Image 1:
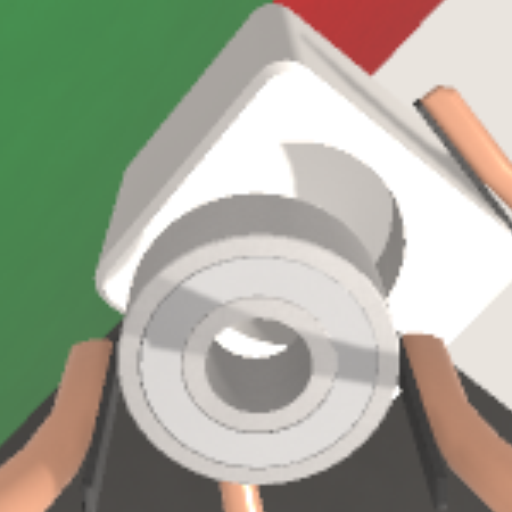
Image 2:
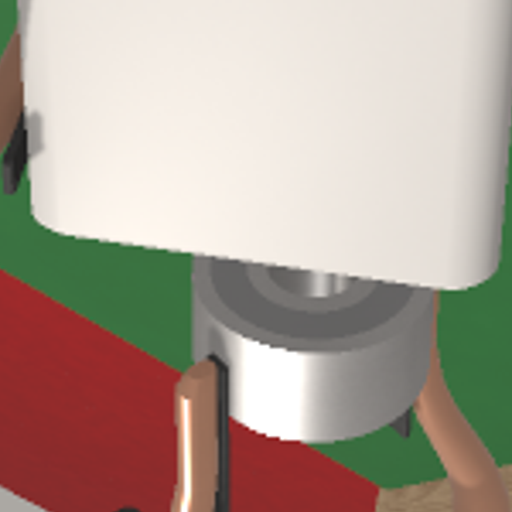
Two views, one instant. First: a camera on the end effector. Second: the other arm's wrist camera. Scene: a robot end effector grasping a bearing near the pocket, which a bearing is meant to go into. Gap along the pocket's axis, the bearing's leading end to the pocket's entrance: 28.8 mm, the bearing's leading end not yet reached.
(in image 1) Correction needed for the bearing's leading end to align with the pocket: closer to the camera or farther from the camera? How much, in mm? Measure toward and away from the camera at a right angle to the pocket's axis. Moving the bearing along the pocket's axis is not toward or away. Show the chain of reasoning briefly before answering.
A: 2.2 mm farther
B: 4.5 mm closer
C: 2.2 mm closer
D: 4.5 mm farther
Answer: Image 1: leading end at [256, 314], pocket at [294, 247]
Image 2: leading end at [313, 266], pocket at [286, 114]
Let g be the gap along the axis, d the offset away from image 1's camera, and s the offset to the right in image 1
s ≈ -6.9 mm
In image 1 it looks 8.5 mm out along the axis: 0.38 g + 0.92 d + 0.05 s = 8.5
In image 2 it looks 22.0 mm out along the axis: 0.87 g + 0.41 d + 0.28 s = 22.0
Solving: g = 28.5 mm, d = -2.2 mm
So: A
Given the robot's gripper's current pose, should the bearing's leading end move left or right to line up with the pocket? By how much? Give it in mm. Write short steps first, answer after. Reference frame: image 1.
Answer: Leading end at [256, 314], pocket at [294, 247]
Gap along the axis ≈ 28.8 mm
Pushed straight in, it lands at [252, 238]
Its miss has a component of 41.4 px left
Scale that way ≈ 6.04 px/mm
Offset = 41.4 / 6.04 = 6.9 mm
So: right, 6.9 mm
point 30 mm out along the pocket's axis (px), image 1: [306, 328]
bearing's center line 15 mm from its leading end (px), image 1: [258, 366]
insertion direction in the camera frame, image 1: [-0.01, -0.36, 0.93]
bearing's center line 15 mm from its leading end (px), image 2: [311, 348]
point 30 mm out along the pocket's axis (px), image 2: [283, 299]
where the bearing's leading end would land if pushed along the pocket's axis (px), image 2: [317, 94]
